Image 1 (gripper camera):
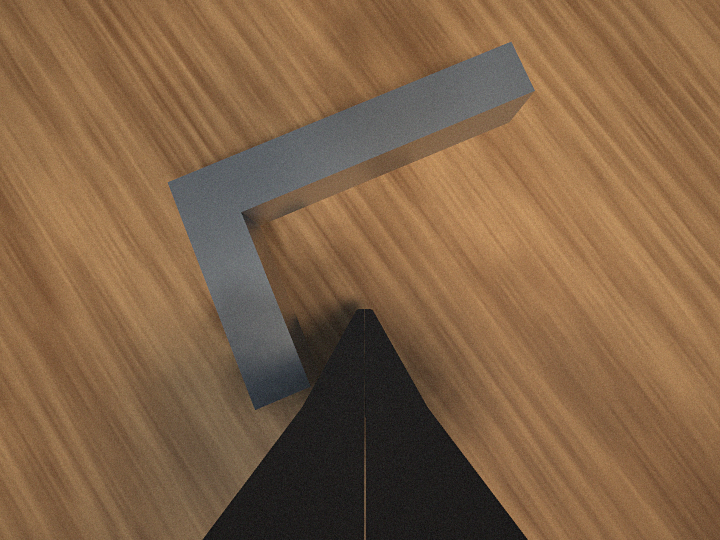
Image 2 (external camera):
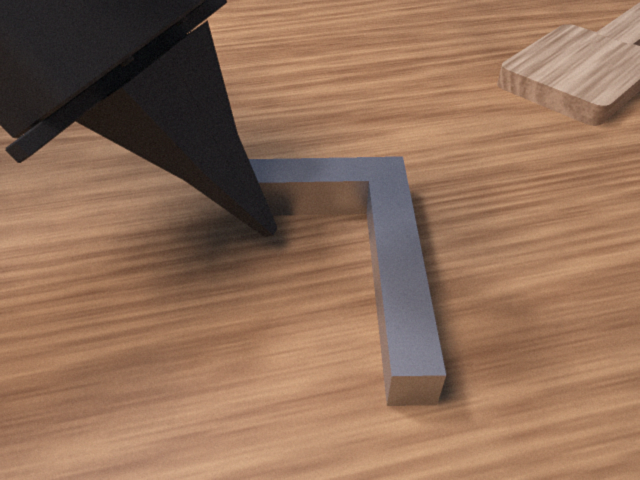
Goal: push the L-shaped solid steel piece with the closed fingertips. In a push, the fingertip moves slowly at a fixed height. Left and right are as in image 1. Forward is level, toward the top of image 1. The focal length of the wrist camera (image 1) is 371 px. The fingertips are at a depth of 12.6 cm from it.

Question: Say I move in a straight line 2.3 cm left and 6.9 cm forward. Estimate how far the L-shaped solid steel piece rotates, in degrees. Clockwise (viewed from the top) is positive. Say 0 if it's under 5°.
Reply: 0
